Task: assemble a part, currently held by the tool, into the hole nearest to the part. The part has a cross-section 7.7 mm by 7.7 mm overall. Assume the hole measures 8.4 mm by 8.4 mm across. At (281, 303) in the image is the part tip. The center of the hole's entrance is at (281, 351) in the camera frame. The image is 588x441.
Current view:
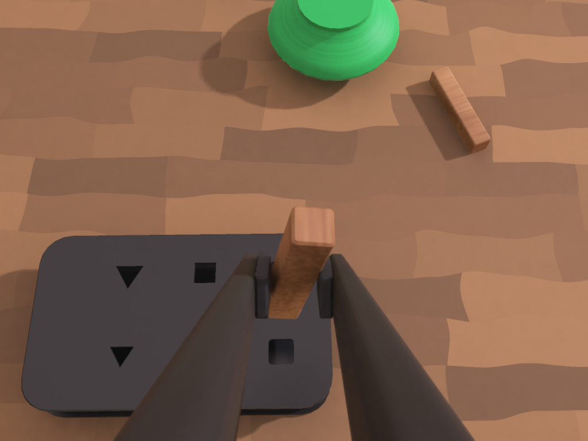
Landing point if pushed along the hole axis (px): (284, 364)
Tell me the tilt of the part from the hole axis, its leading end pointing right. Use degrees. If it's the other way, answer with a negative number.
-10
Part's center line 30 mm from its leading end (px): (305, 245)
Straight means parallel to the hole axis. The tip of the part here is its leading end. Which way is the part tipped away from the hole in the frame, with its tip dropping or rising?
dropping
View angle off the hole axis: 13°
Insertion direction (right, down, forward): [0.00, 0.41, 0.91]
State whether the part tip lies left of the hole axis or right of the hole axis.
Right
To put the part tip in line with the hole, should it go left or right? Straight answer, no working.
Left
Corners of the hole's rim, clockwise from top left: (268, 339), (293, 338), (294, 364), (268, 364)
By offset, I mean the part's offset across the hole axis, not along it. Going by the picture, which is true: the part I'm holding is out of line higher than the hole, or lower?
lower
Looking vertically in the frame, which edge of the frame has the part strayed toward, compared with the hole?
The bottom edge
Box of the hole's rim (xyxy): [268, 338, 294, 364]
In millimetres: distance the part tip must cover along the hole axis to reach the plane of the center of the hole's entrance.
Unclear from nearly end-on: about 59 to 82 mm. A look from the side would settle it.
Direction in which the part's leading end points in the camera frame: [-0.17, 0.47, 0.87]
